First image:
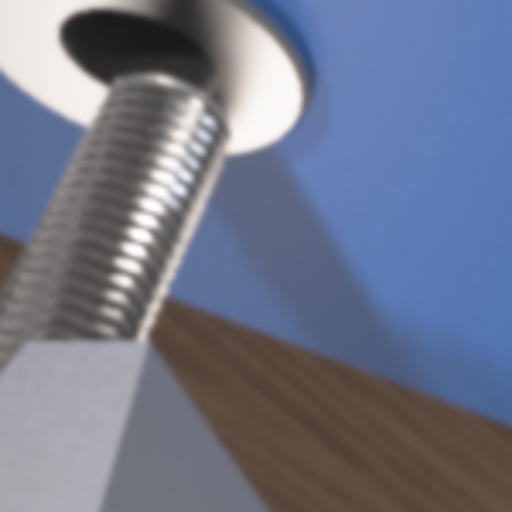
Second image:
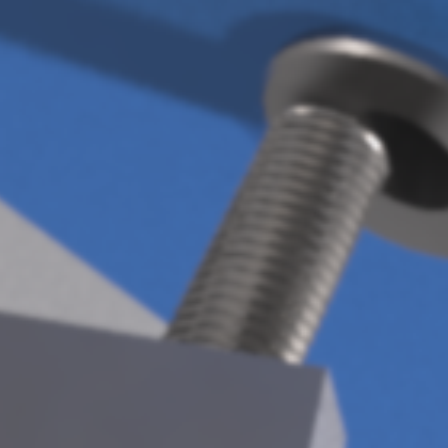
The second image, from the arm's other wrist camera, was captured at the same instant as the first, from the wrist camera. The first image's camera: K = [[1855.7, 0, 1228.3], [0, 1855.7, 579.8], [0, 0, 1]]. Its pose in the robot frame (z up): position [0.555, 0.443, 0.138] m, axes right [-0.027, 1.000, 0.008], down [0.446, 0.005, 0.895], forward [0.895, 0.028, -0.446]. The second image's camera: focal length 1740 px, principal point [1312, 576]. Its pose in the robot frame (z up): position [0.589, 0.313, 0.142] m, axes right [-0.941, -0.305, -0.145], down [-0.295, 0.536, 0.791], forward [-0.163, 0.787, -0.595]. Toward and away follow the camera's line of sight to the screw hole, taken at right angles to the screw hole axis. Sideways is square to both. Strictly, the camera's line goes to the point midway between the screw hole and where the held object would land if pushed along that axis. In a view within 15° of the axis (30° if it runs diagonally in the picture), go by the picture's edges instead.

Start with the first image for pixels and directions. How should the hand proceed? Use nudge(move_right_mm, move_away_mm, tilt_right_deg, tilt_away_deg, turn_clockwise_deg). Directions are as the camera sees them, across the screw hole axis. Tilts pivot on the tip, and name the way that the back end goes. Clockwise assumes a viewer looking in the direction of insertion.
nudge(-2.1, -2.9, 5, 7, 0)
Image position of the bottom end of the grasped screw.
[171, 115]
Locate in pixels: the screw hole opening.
[139, 58]
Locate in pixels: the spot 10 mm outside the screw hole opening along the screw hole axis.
[85, 221]
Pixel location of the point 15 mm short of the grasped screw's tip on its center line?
[66, 332]
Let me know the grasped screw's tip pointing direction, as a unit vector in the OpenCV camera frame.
[0.00, -0.82, 0.57]
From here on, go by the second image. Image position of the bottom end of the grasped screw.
[330, 146]
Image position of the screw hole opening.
[402, 162]
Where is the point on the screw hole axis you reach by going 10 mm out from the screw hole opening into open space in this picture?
[315, 287]
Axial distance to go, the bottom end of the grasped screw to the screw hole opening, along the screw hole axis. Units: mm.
1 mm
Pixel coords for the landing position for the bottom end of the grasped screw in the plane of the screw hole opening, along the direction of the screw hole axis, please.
[335, 140]
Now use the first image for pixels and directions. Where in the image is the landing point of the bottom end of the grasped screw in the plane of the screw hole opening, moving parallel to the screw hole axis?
[174, 106]
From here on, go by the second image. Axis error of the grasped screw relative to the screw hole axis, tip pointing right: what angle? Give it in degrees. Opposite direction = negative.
-7
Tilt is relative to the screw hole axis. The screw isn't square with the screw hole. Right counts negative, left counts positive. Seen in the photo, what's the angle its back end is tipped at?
-7°
